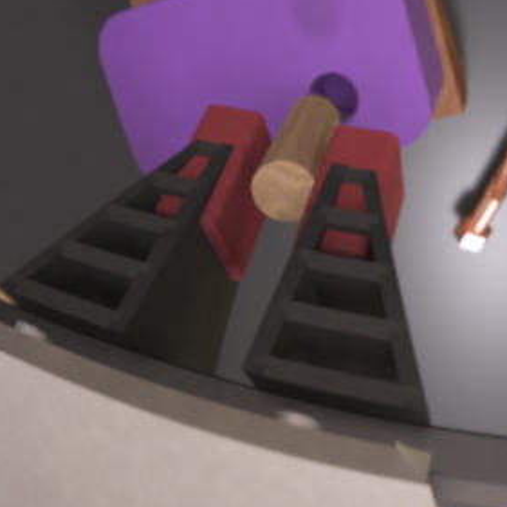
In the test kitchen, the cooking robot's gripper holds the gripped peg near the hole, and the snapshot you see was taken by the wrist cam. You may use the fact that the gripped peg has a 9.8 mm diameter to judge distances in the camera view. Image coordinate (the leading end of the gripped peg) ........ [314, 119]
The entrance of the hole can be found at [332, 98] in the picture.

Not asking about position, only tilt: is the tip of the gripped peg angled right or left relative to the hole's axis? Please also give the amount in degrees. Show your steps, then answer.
Tip at [314, 119]
30 mm back along its center line: [287, 184]
If it were straight, that would be at [255, 184]
The difference has a component of 31.1 px right
At about 6.13 px/mm, that's 31.1 / 6.13 = 5.1 mm
Its rear end leans asin(5.1 / 30) = 10° that way, so its tip points left
So: Left, 10°
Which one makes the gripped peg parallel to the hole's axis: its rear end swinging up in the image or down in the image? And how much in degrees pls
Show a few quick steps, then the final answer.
Tip at [314, 119]
30 mm back along its center line: [287, 184]
If it were straight, that would be at [255, 184]
The difference has a component of 1.5 px up in the image
At about 6.1 px/mm, that's 1.5 / 6.1 = 0.2 mm
Its rear end leans asin(0.2 / 30) = 0° that way
So: 0°
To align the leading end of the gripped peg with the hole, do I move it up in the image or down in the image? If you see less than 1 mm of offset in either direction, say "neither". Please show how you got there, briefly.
Tip at [314, 119], hole at [332, 98]
Gap along the axis ≈ 9.0 mm
Pushed straight in, it lands at [327, 105]
Its miss has a component of 7.4 px down in the image
Scale that way ≈ 4.71 px/mm
Offset = 7.4 / 4.71 = 1.6 mm
So: Up
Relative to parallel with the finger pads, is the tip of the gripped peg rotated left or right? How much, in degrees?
Left, 12°
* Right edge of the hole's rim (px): [356, 98]
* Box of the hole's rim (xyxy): [307, 73, 356, 122]
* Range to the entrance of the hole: 13.6 cm
